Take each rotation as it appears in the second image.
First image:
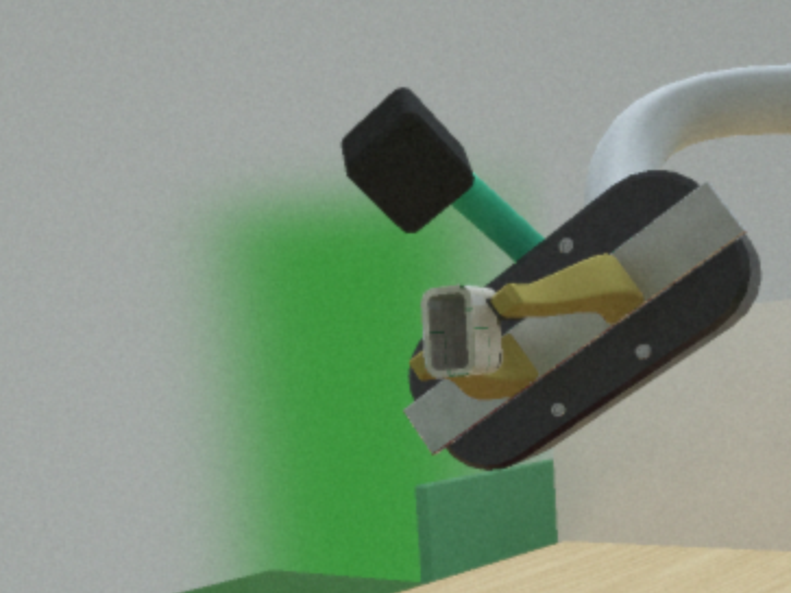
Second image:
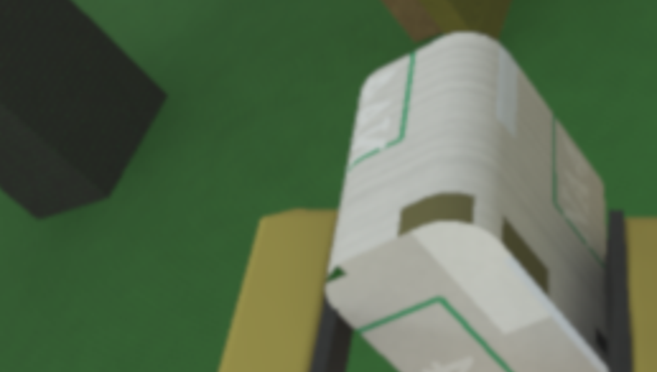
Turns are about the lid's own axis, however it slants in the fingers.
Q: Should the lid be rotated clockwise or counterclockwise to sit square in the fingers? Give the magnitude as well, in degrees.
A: 31 deg clockwise
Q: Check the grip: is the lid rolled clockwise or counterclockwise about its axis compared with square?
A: counterclockwise
